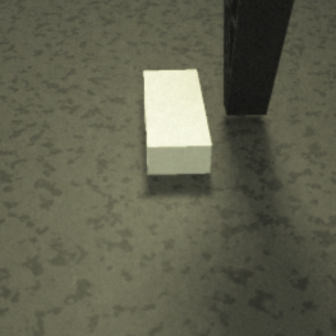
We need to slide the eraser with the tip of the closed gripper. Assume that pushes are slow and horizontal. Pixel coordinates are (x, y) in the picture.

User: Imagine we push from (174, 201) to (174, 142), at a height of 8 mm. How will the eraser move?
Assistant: It slides along with almost no turn.
